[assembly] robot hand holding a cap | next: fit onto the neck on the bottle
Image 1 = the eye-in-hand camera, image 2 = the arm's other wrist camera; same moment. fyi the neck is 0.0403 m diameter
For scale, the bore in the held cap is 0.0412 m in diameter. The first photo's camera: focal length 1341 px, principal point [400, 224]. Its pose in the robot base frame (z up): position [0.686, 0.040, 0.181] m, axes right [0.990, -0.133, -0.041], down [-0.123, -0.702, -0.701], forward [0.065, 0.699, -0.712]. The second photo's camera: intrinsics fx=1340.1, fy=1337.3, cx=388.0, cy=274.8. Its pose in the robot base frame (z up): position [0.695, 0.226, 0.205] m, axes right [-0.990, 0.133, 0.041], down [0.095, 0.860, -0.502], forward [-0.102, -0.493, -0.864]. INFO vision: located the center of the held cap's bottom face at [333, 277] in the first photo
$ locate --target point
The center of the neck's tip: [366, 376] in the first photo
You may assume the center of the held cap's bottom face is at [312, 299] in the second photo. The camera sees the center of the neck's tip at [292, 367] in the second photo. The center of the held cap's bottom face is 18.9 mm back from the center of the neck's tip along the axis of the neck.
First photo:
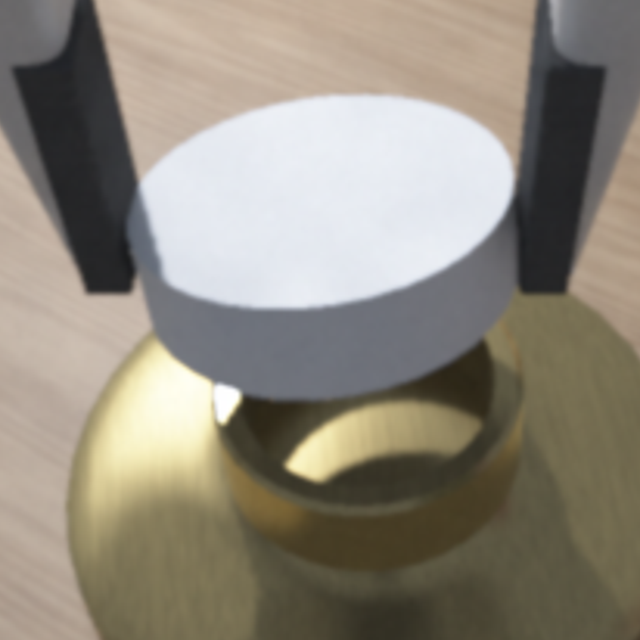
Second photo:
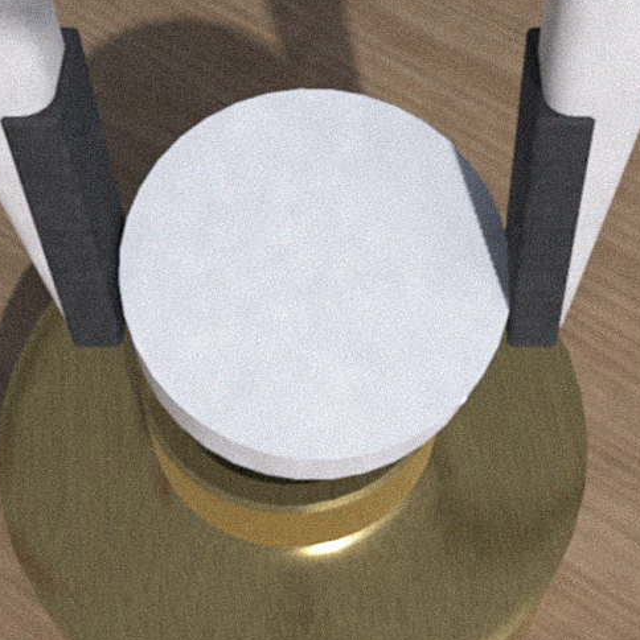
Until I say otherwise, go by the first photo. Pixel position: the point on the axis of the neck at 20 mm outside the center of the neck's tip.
[356, 271]

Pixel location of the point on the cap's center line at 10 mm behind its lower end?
[322, 207]

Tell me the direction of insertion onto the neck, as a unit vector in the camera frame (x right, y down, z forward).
[0.04, 0.70, 0.71]

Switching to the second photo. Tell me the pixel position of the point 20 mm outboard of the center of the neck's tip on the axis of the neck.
[289, 293]

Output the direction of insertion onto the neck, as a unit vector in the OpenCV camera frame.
[-0.04, 0.50, 0.86]

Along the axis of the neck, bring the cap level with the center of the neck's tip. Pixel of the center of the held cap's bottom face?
[314, 368]

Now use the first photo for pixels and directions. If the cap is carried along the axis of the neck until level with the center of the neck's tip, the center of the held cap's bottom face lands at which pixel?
[344, 376]

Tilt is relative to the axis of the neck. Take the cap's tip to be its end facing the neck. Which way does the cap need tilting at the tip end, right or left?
Left

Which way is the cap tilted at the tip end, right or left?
Right

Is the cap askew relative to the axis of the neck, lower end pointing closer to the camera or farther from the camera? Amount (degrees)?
12° closer

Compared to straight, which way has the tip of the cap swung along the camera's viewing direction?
Toward the camera

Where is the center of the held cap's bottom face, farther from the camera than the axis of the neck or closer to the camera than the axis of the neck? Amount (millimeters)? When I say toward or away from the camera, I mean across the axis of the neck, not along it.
0 mm
